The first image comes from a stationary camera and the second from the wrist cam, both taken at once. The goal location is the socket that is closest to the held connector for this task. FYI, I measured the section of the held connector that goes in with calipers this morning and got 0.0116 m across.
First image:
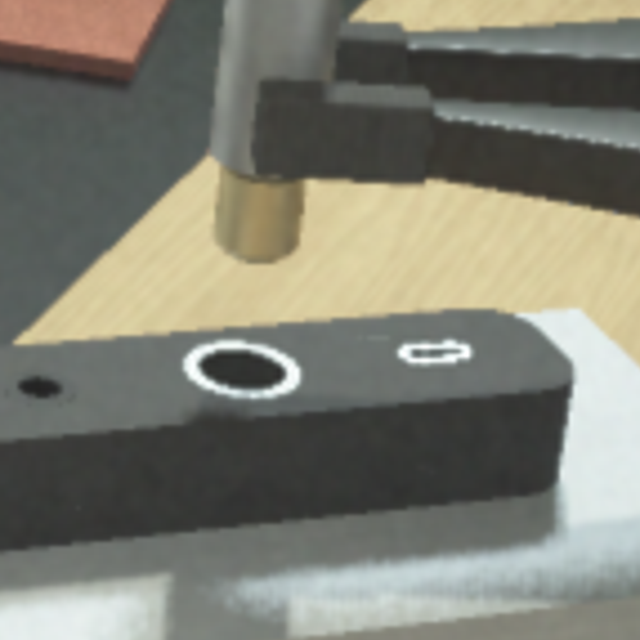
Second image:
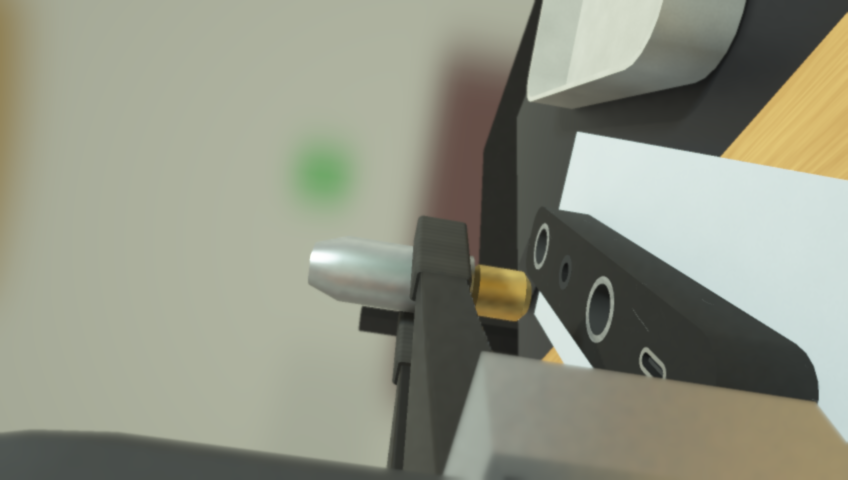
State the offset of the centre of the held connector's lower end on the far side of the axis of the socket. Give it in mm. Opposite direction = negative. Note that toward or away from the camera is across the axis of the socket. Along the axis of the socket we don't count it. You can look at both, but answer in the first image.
-0.1
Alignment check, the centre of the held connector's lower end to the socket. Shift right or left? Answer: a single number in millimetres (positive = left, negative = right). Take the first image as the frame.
-0.2
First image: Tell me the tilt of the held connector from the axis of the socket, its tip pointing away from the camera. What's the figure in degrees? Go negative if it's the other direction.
-0.4
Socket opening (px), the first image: [242, 369]
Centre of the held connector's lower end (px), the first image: [254, 251]
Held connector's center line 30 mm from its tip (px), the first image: [279, 41]
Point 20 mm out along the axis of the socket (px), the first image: [258, 235]
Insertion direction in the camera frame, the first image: [-0.09, 0.93, 0.36]
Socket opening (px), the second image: [599, 309]
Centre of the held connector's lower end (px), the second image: [526, 297]
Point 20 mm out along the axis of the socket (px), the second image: [516, 296]
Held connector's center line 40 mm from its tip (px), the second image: [355, 270]
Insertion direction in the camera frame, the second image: [0.99, 0.16, 0.07]
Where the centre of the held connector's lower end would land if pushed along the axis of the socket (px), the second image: [599, 308]
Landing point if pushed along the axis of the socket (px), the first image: [240, 369]
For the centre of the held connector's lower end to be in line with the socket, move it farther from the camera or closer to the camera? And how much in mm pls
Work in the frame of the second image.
Closer, 0.2 mm
